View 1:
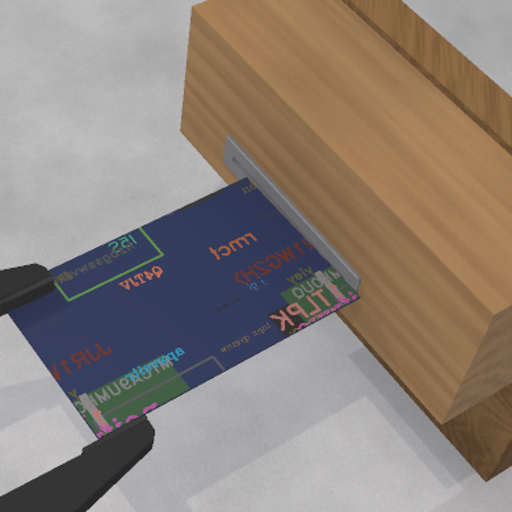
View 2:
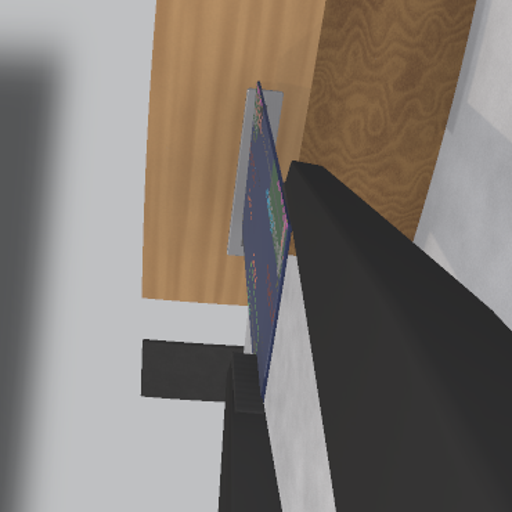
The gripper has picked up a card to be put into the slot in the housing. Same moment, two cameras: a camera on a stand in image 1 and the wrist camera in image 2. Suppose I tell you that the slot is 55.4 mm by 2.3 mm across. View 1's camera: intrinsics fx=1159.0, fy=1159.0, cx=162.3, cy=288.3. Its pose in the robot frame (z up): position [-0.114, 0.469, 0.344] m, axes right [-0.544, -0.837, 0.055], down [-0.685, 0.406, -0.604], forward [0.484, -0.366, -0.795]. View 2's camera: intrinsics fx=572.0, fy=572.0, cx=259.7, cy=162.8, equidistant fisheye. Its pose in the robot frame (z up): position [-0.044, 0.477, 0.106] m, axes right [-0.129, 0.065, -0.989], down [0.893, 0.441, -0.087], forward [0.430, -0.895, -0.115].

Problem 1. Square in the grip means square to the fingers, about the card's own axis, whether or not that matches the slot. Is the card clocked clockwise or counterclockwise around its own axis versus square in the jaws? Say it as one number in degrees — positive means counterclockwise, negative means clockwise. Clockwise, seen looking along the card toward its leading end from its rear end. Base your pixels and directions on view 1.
8

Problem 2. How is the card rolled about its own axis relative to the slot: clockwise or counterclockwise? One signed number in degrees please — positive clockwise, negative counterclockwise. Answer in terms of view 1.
-1

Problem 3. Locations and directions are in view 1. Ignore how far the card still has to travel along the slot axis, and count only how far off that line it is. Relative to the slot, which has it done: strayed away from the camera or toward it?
toward

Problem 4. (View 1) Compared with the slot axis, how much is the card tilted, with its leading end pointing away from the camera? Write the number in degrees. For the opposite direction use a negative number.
0

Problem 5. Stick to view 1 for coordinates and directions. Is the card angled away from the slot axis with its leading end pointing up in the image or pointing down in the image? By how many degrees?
up, 1°
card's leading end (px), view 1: (301, 235)
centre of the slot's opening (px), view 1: (286, 217)
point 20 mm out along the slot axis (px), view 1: (231, 243)
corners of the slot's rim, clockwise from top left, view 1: (233, 155), (344, 278), (343, 282), (232, 161)
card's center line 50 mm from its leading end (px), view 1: (158, 307)
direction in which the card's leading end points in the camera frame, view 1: [0.83, -0.41, 0.37]
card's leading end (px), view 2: (250, 157)
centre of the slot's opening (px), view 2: (253, 180)
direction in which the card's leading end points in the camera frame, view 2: [-0.07, -0.43, 0.90]
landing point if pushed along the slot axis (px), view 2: (250, 155)
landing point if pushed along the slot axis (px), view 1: (306, 232)
